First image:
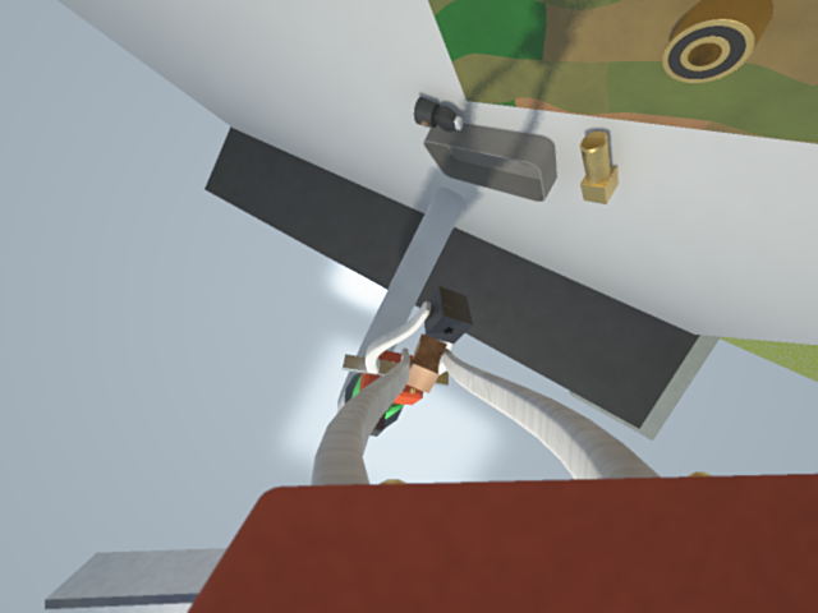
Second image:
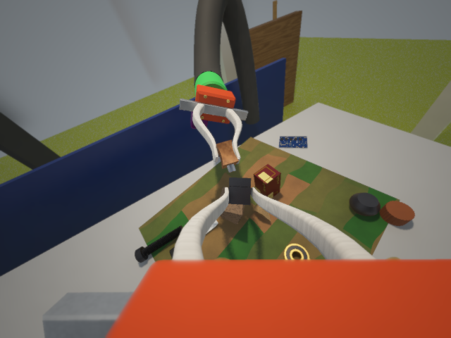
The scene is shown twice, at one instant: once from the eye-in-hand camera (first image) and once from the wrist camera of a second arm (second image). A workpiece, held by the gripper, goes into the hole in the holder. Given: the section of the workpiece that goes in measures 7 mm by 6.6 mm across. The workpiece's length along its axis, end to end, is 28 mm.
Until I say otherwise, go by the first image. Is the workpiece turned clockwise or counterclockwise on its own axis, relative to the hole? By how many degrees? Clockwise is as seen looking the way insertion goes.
Hard to tell from this view: probably between 6 degrees counterclockwise and 47 degrees counterclockwise. A closer look or another angle would help.
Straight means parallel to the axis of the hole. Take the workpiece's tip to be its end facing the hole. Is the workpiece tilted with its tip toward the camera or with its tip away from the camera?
It's tilted 12° with its tip away from the camera.
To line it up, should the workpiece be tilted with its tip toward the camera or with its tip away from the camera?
Tilt it 12° with its tip toward the camera.
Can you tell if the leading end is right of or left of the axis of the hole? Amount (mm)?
Left, 9.5 mm
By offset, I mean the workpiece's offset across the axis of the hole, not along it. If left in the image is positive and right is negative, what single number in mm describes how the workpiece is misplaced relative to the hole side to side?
+9.5 mm
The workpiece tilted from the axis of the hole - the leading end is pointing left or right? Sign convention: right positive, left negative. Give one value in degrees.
17
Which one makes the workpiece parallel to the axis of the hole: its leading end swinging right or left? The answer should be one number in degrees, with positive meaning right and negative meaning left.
-17
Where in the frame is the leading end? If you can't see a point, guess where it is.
[433, 340]
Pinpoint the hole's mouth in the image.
[448, 330]
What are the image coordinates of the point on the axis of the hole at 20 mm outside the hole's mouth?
[453, 360]
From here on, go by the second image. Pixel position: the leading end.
[232, 171]
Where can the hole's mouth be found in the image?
[240, 178]
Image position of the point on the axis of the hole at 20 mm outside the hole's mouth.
[241, 158]
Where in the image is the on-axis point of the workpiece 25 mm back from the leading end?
[224, 147]
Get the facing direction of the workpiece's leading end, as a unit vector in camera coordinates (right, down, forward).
[0.31, 0.94, -0.15]
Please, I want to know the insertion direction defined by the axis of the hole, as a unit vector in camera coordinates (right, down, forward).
[-0.04, 0.99, -0.12]
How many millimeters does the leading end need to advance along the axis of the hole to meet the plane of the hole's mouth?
5.7 mm
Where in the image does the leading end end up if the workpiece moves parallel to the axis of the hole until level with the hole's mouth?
[232, 177]
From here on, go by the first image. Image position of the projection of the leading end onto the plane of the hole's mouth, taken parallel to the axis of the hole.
[432, 332]
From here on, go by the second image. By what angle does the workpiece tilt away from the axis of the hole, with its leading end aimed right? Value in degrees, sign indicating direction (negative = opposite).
21
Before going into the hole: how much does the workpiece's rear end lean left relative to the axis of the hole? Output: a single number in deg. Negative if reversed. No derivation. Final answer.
21
